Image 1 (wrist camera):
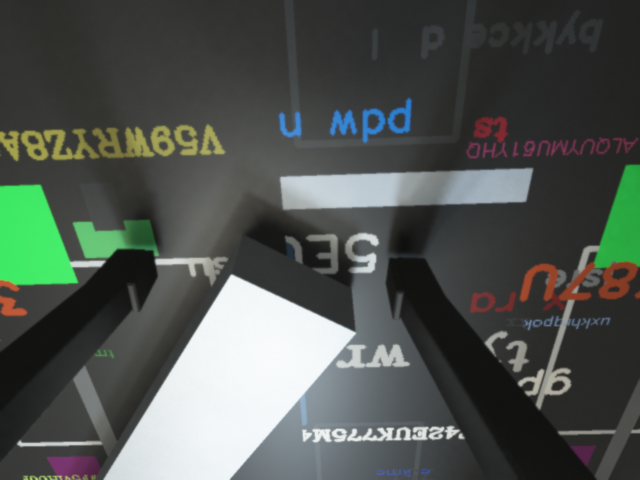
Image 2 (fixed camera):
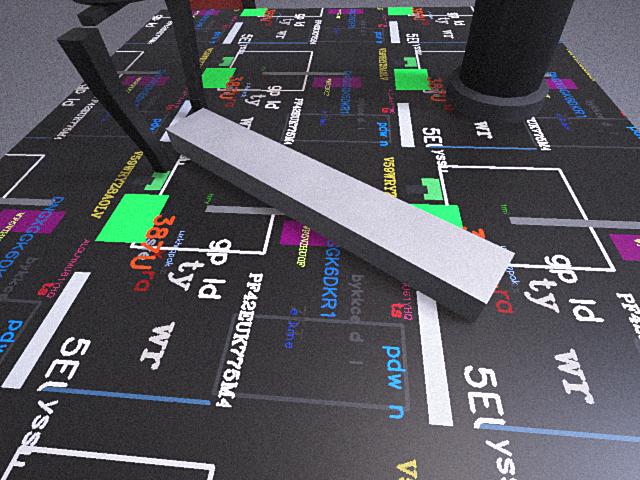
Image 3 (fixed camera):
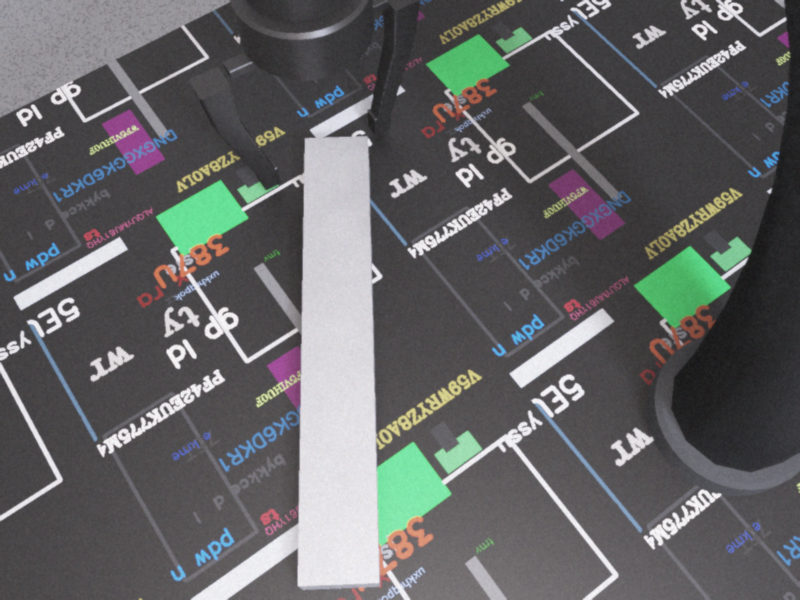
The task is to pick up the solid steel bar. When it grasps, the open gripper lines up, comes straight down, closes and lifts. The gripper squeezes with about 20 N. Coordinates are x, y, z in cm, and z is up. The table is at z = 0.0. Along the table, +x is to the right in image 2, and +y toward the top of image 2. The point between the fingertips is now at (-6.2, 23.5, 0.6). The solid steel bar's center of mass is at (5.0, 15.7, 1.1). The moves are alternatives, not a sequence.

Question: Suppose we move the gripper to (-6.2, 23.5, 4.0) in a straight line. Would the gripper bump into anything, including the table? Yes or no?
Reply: No

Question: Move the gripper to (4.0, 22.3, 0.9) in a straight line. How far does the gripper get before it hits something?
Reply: About 3.3 cm

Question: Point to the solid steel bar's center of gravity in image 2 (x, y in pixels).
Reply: (307, 190)
